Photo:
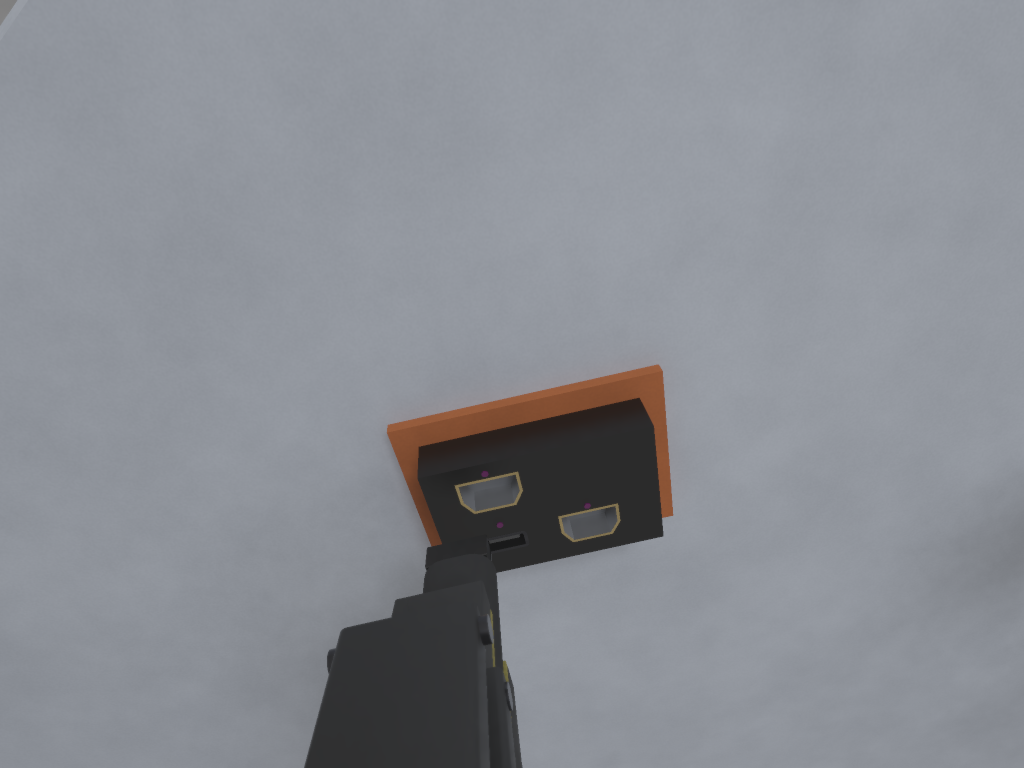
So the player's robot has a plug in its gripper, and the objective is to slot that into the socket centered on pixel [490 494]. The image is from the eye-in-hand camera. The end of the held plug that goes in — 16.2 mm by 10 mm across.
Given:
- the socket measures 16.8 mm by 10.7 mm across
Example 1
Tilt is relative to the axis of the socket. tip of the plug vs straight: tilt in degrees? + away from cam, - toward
+11°
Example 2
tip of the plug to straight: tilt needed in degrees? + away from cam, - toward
-11°
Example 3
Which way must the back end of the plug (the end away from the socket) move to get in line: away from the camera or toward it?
Away from the camera
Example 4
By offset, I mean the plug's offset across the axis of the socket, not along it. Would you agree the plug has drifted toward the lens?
No
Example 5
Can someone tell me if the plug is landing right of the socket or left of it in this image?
It's landing left of it.
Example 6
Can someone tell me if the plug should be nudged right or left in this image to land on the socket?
It should be nudged right.
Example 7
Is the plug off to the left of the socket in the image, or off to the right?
It's off to the left.
